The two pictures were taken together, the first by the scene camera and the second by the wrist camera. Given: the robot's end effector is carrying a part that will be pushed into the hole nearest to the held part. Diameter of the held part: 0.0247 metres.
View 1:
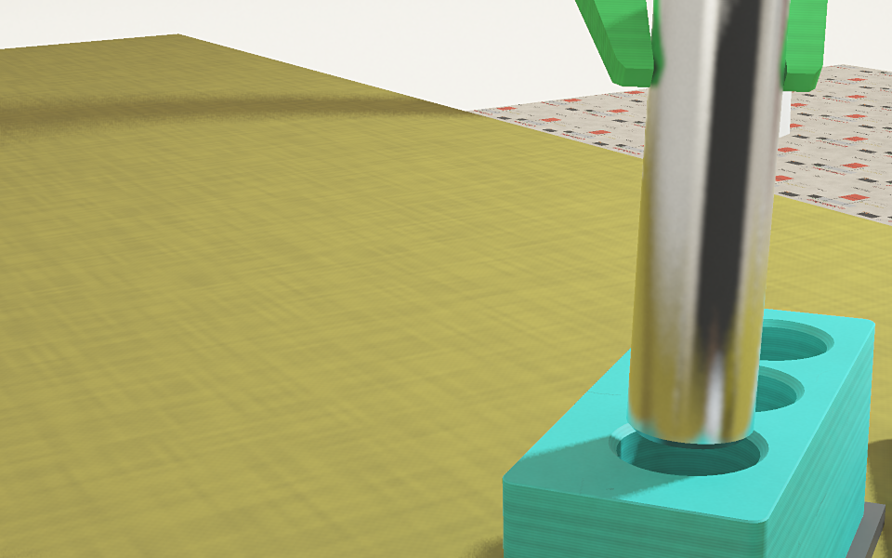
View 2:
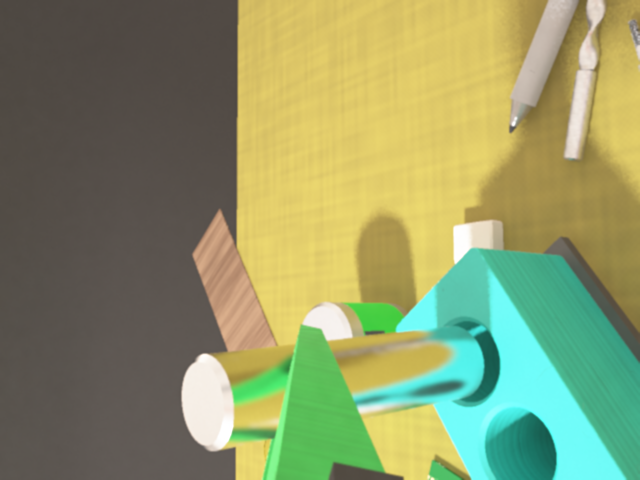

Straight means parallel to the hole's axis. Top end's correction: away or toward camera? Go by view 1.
toward

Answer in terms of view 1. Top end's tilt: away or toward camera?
away

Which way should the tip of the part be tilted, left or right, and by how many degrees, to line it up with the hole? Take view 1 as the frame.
Right, 2.8 degrees

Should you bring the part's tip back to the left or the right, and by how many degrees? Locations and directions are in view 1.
The right, 2.8°
